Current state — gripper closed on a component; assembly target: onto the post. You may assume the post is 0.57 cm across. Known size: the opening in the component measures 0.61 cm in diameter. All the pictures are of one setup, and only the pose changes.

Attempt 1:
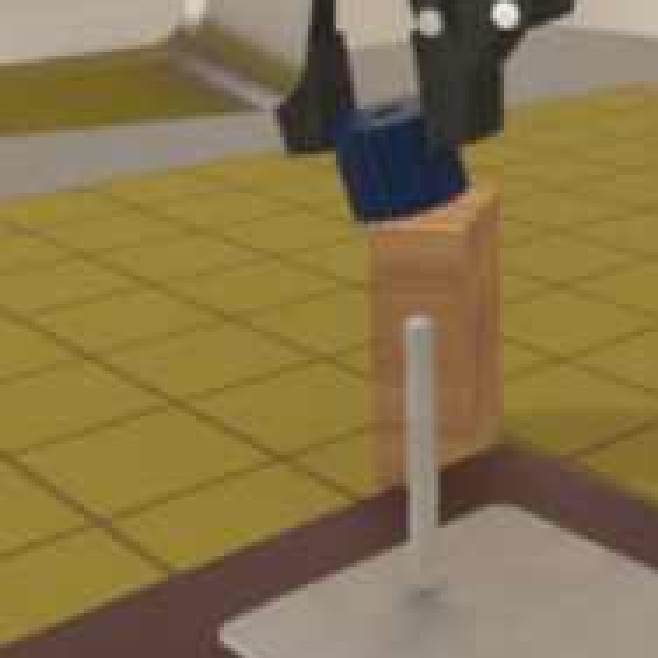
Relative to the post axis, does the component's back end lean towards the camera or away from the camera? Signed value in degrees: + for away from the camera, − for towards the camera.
-2

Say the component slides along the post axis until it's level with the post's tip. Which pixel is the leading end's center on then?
[414, 322]

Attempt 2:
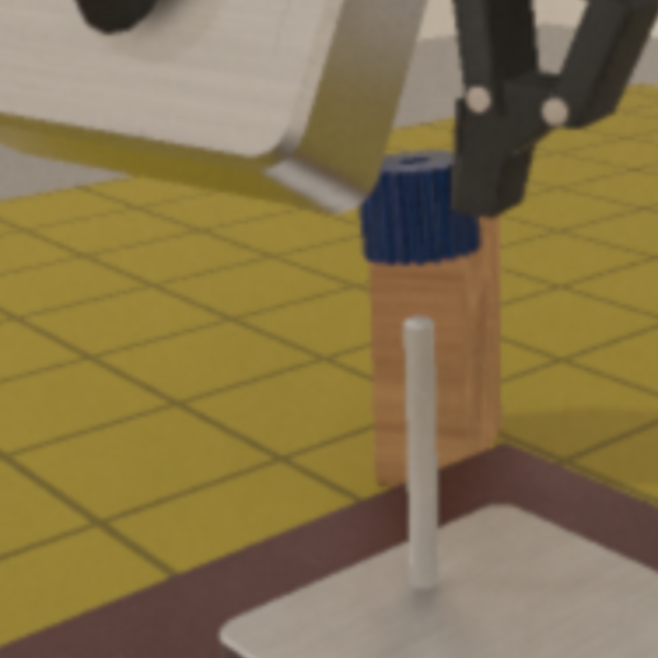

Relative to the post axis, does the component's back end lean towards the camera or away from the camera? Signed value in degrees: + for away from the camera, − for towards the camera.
+3

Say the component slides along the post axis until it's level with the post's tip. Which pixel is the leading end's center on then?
[424, 315]

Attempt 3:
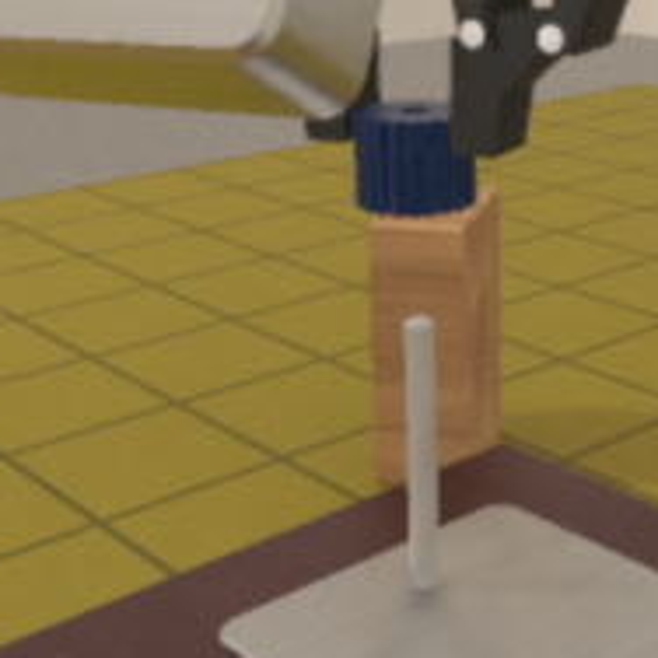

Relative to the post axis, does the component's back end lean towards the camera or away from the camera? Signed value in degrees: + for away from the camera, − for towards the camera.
0

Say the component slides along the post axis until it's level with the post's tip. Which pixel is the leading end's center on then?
[419, 320]

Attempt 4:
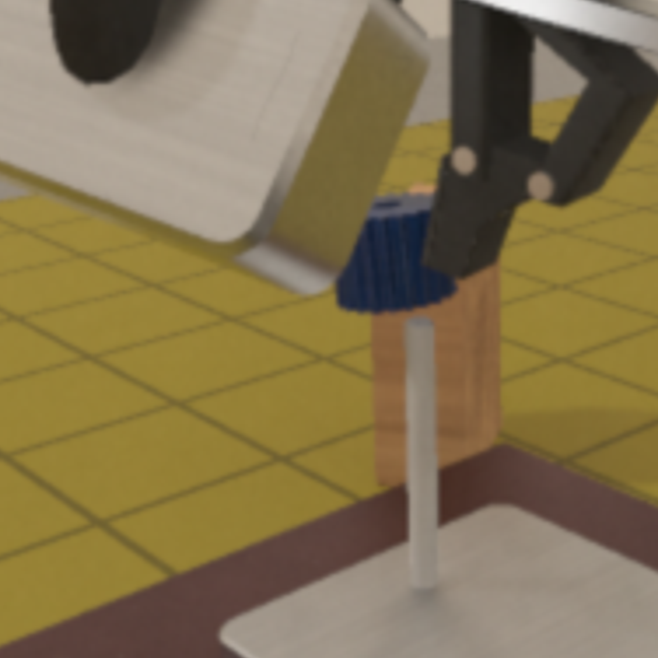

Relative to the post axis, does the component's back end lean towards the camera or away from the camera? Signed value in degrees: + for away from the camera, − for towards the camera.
+3

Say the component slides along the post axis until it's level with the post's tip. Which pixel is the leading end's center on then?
[398, 329]

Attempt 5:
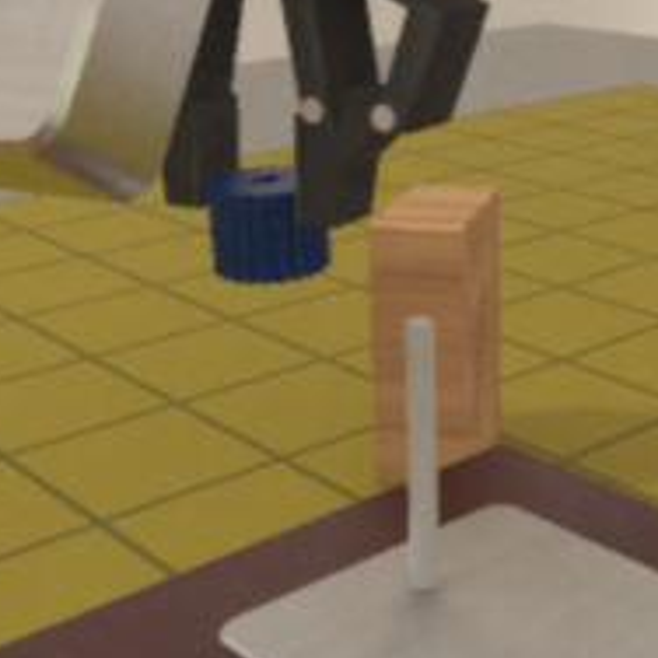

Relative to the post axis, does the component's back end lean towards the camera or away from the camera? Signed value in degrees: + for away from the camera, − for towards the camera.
-2

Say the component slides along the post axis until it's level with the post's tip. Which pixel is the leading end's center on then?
[275, 307]

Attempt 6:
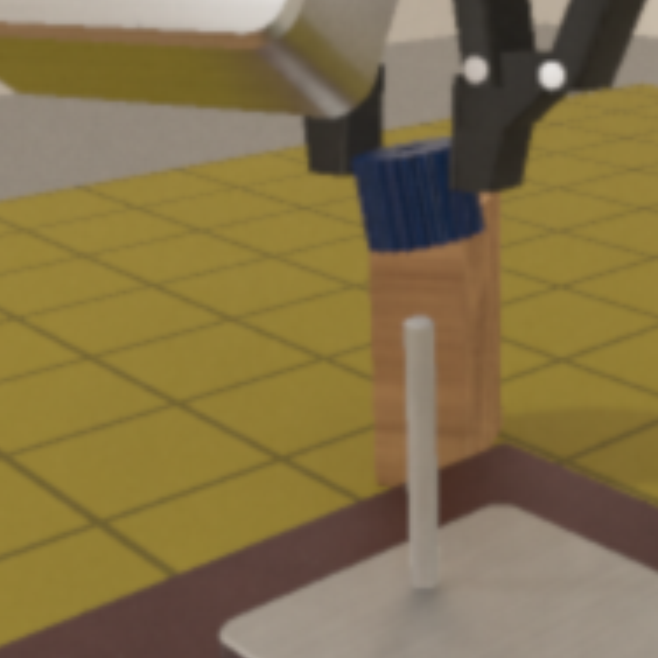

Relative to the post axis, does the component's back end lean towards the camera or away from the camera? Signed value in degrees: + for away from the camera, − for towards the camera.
+5

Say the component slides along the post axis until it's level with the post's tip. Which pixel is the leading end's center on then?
[428, 315]
